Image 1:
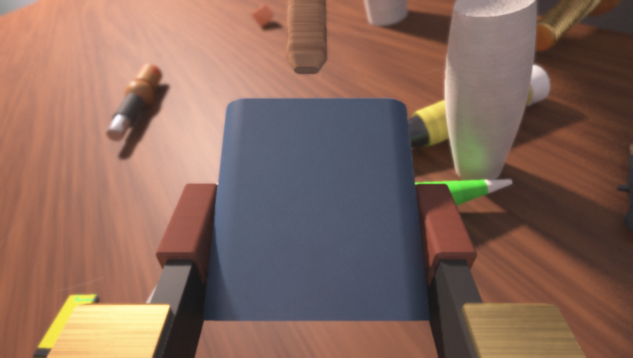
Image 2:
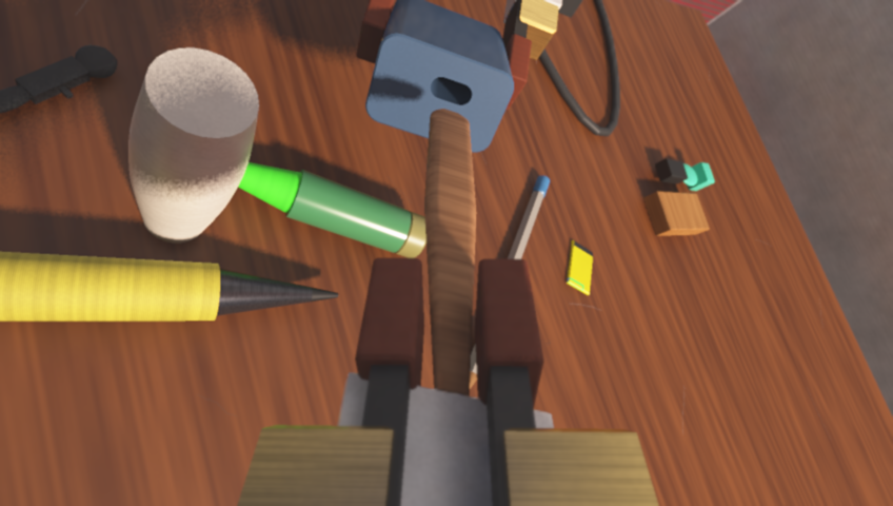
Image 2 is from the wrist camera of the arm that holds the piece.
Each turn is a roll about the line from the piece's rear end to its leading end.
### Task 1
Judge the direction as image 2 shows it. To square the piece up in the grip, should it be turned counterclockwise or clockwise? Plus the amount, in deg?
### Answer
19° counterclockwise
